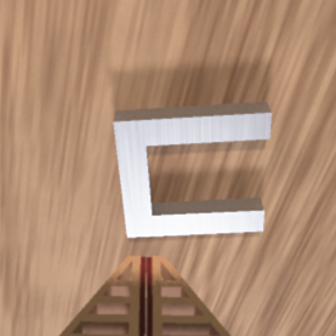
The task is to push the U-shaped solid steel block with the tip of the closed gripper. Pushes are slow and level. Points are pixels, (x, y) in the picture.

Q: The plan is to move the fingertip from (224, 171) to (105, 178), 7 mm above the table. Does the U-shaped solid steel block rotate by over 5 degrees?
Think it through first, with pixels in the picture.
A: In the picture, it goes mostly left.
The center of mass is at (179, 174).
The push's line passes through the center of mass.
Pushing left, through the center of mass, slides it with almost no turn.
Answer: No.
